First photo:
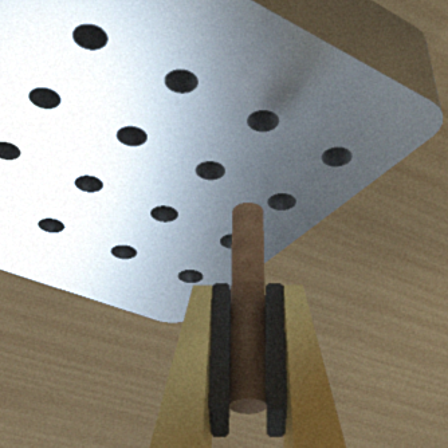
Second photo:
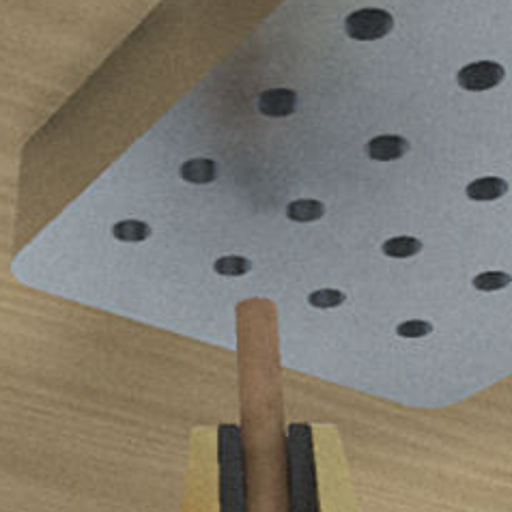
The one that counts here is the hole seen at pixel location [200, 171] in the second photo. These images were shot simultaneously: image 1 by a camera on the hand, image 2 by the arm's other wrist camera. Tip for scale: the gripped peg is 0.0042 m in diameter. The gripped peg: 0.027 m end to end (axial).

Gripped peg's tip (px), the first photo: [247, 211]
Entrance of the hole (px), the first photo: [281, 201]
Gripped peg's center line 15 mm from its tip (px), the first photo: [247, 312]
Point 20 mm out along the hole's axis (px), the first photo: [285, 321]
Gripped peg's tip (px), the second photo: [256, 307]
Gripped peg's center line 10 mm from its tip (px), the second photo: [261, 403]
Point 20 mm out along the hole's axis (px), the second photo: [204, 359]
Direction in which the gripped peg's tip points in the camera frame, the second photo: [0.00, -0.74, 0.67]
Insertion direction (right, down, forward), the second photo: [0.00, -0.74, 0.67]
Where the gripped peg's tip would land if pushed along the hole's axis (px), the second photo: [251, 227]
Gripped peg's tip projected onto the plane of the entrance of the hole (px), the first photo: [247, 158]
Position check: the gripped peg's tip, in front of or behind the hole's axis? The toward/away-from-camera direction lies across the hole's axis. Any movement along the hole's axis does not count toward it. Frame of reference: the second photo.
Behind
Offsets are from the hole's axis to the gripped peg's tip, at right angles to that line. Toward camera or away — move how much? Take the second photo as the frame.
10.3 mm toward the camera.
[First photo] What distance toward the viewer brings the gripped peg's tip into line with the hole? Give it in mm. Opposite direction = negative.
-10.4
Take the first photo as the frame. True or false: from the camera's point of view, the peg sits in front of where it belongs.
True
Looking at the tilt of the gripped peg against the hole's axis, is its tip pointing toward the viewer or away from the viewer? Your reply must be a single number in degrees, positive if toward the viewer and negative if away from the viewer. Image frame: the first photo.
0
